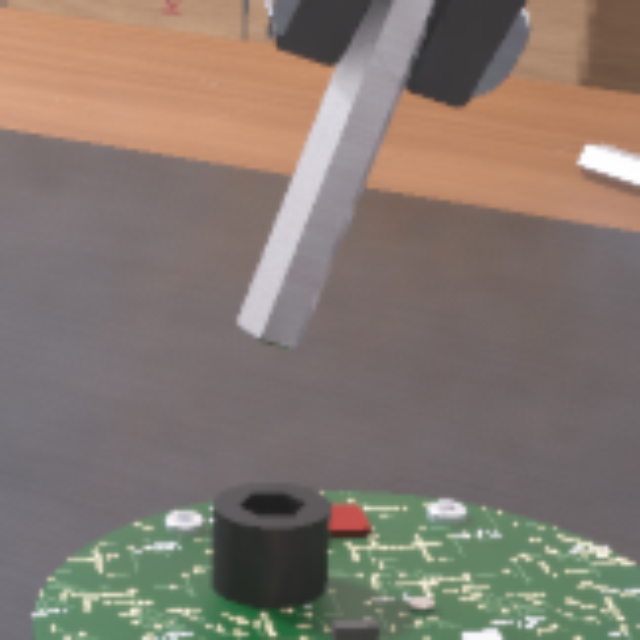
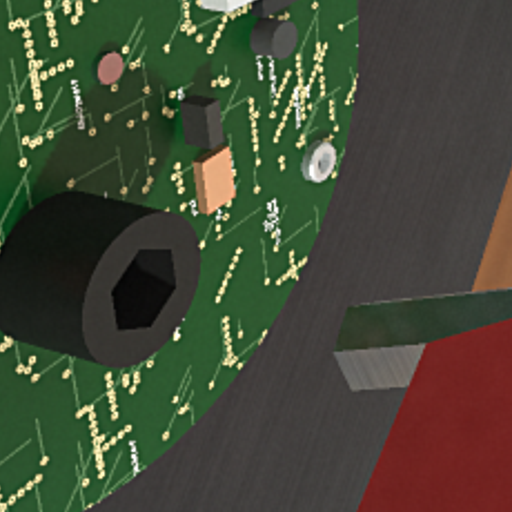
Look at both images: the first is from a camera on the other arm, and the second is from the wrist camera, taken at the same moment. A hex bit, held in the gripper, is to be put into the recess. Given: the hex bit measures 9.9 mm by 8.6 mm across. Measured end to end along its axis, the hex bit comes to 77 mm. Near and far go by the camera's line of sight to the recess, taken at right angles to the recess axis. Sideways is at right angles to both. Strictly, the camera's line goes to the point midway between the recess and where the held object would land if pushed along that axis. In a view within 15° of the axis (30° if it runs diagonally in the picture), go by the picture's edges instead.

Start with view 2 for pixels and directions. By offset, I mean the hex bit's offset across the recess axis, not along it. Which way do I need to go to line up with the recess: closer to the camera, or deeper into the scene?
Closer to the camera.
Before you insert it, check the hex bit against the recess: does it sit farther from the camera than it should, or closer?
Farther
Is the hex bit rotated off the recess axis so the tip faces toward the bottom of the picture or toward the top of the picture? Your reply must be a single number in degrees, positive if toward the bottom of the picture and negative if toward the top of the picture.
14
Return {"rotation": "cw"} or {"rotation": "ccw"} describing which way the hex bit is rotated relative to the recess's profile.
{"rotation": "ccw"}
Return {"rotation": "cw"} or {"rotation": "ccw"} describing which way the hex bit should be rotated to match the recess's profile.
{"rotation": "cw"}
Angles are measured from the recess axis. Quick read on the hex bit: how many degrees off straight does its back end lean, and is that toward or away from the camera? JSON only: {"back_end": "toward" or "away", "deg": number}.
{"back_end": "toward", "deg": 13}
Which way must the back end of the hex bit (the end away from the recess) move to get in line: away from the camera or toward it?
Away from the camera
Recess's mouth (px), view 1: (272, 504)
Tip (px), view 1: (267, 336)
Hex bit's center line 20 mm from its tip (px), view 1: (321, 200)
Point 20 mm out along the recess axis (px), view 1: (278, 374)
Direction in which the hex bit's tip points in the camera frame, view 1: [-0.31, 0.84, 0.44]
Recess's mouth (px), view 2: (144, 289)
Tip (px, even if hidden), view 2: (361, 345)
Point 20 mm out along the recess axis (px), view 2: (294, 327)
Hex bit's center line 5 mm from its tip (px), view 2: (397, 342)
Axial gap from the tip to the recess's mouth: 26.5 mm
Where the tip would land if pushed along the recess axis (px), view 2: (164, 294)
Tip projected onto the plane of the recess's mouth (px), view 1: (259, 511)
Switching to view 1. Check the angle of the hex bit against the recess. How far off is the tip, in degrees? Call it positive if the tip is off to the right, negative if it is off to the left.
-19°
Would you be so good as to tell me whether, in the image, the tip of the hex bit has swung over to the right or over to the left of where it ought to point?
It has swung 19° over to the left.
